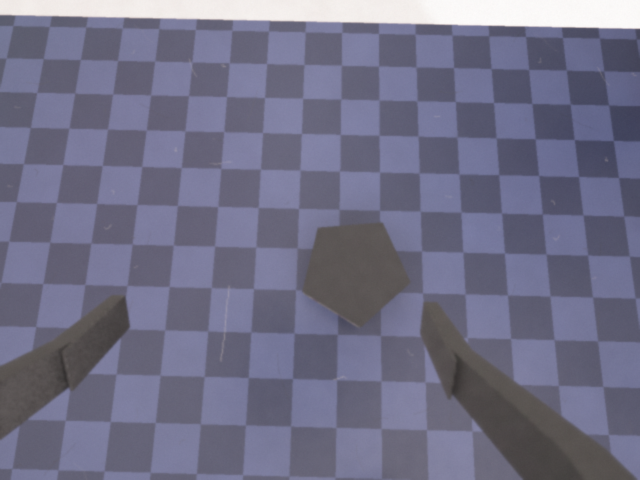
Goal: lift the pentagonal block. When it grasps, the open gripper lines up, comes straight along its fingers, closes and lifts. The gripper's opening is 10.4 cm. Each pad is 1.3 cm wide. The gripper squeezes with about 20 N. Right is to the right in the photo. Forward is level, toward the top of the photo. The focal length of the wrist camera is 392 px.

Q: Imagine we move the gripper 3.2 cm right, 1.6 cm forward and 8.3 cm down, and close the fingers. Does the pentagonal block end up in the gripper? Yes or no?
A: No

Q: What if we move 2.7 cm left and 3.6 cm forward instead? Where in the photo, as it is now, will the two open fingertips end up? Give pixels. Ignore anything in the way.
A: (65, 214) and (343, 220)

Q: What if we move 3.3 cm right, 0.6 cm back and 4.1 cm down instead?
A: (243, 326) and (472, 331)

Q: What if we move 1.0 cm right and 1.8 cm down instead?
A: (174, 312) and (434, 318)

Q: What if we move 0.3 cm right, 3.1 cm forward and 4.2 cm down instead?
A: (184, 248) and (402, 252)

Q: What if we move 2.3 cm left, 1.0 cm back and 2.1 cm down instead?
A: (92, 337) and (352, 343)

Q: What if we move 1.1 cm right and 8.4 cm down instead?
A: (218, 315) and (402, 319)

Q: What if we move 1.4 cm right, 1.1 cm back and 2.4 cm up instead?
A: (133, 349) and (493, 357)
